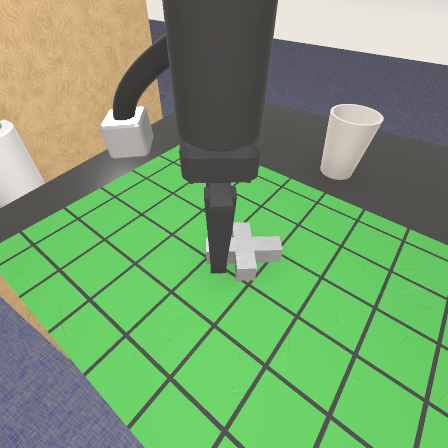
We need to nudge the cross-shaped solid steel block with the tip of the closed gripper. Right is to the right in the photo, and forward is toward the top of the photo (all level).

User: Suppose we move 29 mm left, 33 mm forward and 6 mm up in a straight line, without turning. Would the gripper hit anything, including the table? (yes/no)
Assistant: yes
